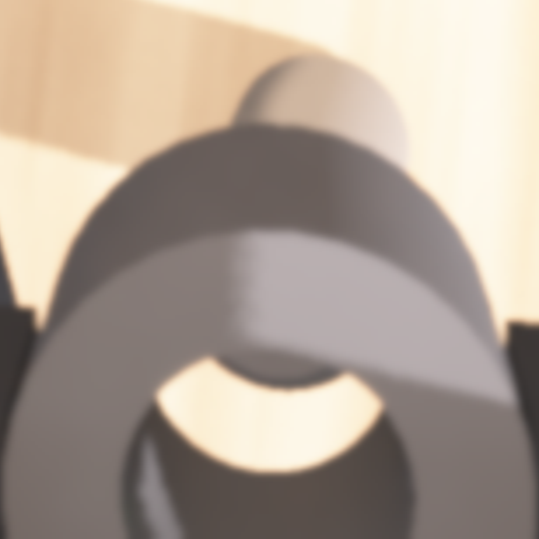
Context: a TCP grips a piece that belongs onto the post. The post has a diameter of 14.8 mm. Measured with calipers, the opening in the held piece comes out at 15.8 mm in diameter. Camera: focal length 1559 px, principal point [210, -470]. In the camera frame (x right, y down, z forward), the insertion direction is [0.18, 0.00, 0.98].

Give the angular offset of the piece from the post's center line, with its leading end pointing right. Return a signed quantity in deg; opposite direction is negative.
-7.7

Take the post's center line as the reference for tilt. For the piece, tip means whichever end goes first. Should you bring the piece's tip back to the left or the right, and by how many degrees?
The right, 7.7°
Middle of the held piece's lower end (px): [270, 345]
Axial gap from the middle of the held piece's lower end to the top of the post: 4 mm
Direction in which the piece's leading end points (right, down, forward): [0.05, -0.01, 1.00]
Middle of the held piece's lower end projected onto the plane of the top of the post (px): [278, 315]
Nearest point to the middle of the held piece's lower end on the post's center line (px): [266, 325]
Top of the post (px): [274, 296]
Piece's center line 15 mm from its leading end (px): [267, 492]

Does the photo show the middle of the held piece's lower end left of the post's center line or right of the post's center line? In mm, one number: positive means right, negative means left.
1
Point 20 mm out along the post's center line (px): [220, 476]

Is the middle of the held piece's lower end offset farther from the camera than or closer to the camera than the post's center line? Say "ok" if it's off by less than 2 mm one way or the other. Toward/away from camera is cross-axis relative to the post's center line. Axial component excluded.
ok
